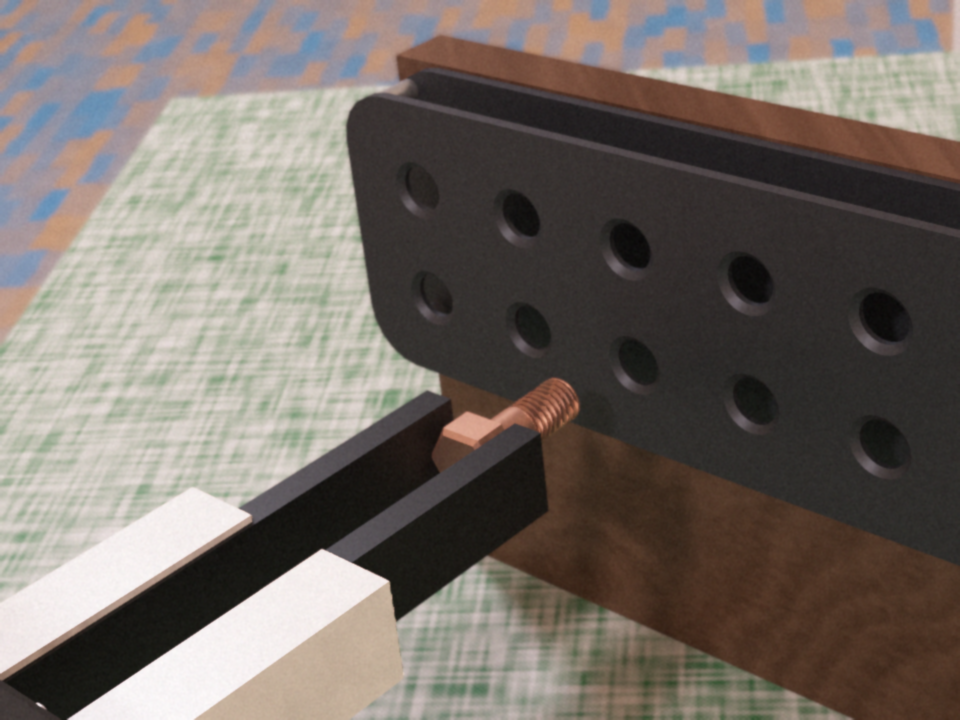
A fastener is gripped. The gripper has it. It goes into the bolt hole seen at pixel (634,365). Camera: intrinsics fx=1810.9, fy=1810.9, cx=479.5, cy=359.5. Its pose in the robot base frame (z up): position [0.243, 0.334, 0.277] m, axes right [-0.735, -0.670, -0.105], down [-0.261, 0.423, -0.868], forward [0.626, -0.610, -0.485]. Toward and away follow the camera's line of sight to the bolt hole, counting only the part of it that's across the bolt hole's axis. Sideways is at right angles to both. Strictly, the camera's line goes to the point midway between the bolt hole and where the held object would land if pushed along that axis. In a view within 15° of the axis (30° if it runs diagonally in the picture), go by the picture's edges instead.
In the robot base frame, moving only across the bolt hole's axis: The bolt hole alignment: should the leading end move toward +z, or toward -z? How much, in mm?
4 mm +z
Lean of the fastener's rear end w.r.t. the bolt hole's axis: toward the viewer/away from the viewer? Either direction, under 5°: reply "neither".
neither
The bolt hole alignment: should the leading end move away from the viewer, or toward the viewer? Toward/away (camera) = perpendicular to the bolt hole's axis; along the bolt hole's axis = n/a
Toward
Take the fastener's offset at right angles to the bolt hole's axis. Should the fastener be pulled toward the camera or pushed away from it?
pulled
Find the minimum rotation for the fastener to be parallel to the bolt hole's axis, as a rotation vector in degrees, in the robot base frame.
[0, 0, -1]
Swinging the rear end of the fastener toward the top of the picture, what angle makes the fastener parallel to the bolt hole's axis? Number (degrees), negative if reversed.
1
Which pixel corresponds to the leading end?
(562, 397)
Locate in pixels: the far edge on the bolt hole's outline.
(620, 374)
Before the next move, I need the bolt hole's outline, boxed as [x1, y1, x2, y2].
[614, 342, 654, 388]
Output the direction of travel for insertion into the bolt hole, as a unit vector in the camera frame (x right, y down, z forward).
[0.67, -0.42, 0.61]
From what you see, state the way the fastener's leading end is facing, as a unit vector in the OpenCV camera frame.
[0.65, -0.43, 0.62]
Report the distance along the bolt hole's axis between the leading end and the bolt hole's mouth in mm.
13 mm
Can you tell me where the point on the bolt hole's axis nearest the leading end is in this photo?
(594, 392)
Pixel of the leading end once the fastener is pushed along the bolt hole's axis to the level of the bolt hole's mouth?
(601, 371)
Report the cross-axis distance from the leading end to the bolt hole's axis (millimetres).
10
